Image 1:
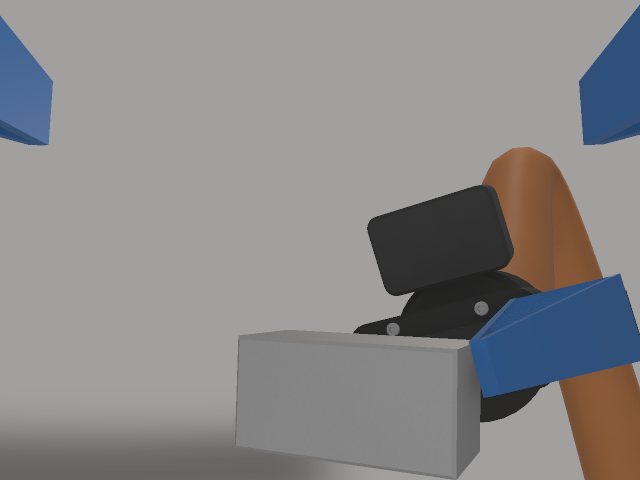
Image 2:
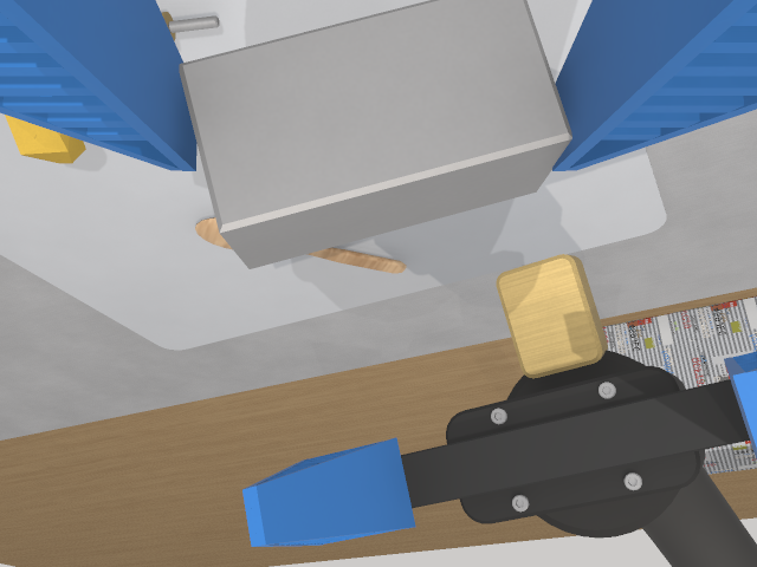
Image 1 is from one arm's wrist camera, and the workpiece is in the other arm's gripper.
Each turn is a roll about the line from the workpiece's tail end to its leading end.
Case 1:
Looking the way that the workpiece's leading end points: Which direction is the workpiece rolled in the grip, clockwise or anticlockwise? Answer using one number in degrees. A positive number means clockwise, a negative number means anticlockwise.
-15
